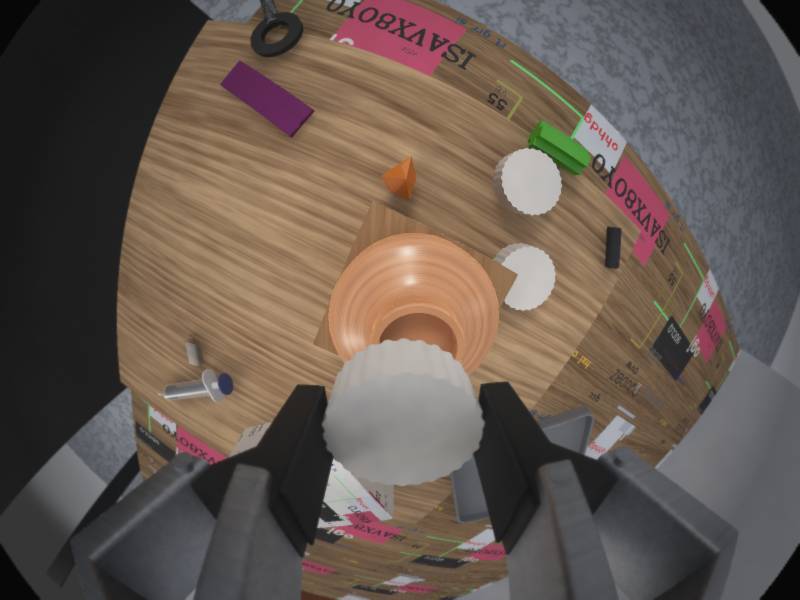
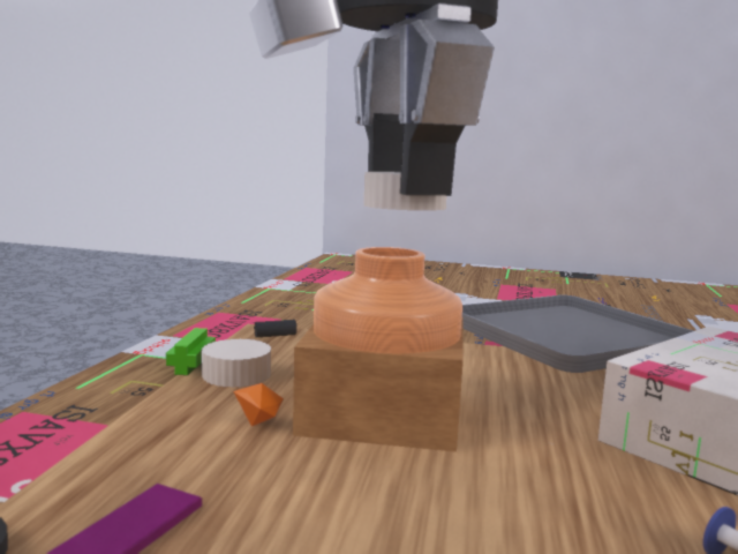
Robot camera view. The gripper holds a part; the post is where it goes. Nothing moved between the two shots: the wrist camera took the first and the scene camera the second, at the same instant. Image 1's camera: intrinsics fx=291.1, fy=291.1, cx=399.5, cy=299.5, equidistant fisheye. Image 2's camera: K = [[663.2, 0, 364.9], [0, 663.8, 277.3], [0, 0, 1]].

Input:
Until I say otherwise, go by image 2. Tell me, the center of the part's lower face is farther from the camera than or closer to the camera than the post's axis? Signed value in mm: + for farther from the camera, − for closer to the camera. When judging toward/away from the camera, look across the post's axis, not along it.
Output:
-3.9
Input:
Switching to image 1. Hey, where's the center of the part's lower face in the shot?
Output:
(402, 400)
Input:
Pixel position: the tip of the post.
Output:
(417, 350)
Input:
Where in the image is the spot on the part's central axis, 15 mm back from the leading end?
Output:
(403, 435)
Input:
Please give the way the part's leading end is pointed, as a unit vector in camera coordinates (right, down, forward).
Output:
[-0.02, -0.31, 0.95]
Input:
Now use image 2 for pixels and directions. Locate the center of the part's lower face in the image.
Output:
(404, 207)
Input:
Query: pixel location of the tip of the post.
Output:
(390, 252)
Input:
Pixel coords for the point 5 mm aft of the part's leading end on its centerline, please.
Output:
(405, 197)
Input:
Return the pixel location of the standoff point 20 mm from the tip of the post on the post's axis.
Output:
(392, 213)
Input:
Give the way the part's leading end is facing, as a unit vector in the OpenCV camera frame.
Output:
[-0.04, 0.98, 0.18]
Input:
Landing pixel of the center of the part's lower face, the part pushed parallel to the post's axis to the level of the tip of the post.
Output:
(402, 253)
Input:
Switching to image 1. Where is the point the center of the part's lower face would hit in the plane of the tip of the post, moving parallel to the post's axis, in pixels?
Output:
(401, 361)
